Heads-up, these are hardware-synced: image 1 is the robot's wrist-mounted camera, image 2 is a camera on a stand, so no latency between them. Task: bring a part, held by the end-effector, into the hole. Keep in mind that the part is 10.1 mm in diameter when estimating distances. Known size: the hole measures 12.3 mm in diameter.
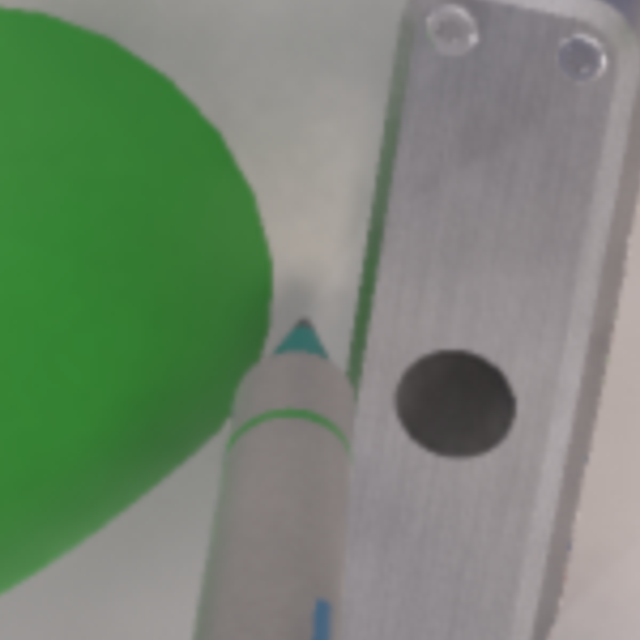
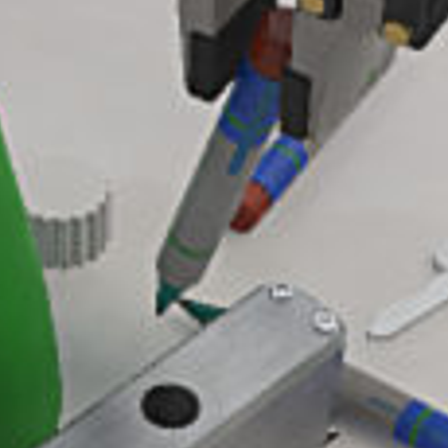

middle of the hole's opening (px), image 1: (455, 404)
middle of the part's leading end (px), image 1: (304, 321)
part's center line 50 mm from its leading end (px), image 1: (271, 609)
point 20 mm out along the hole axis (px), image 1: (406, 498)
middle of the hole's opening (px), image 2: (170, 406)
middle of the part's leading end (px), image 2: (158, 314)
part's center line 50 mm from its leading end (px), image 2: (225, 167)
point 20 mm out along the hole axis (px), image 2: (178, 338)
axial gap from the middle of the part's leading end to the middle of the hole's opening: 8.4 mm
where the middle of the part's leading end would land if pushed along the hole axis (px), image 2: (155, 342)
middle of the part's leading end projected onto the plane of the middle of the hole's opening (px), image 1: (329, 288)
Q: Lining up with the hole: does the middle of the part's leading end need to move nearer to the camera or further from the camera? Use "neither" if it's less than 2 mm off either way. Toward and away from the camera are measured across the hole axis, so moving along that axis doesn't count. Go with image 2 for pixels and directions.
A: nearer
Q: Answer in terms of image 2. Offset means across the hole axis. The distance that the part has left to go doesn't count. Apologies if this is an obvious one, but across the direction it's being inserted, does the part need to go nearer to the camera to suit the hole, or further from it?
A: nearer
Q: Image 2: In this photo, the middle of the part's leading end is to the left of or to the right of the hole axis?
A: left
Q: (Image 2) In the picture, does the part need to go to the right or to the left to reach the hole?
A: It needs to go to the right.
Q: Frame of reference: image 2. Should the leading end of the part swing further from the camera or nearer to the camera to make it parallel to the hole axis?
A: nearer
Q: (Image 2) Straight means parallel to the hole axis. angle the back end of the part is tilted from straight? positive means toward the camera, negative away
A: +8.3°
